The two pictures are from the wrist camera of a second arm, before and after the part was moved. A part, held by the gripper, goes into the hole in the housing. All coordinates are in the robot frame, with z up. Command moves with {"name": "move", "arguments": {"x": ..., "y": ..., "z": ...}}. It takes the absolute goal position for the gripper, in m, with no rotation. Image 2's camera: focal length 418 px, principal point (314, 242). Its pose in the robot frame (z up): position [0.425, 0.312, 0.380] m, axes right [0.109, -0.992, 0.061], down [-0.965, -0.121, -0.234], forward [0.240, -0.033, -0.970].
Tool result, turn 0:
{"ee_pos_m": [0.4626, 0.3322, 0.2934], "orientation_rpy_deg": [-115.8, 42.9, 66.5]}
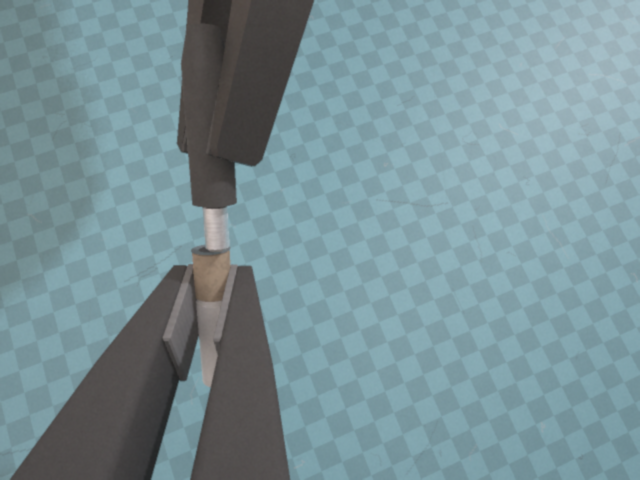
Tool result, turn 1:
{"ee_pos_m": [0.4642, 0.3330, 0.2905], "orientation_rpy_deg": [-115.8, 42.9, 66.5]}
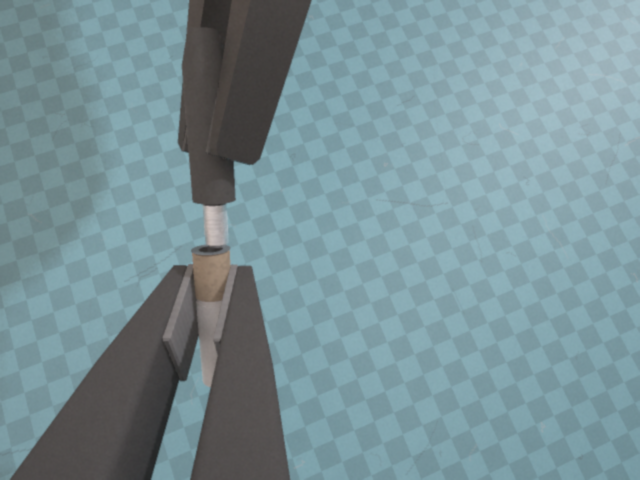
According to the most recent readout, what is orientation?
[-115.8, 42.9, 66.5]
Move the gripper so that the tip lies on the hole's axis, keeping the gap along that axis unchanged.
{"name": "move", "arguments": {"x": 0.4646, "y": 0.3349, "z": 0.2893}}
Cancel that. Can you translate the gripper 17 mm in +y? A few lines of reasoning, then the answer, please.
Now at [0.4642, 0.3330, 0.2905]
Move by [0.0000, 0.0170, 0.0000]
x: 0.4642 + 0.0000 = 0.4642
y: 0.3330 + 0.0170 = 0.3500
z: 0.2905 + 0.0000 = 0.2905
Answer: {"name": "move", "arguments": {"x": 0.4642, "y": 0.3500, "z": 0.2905}}
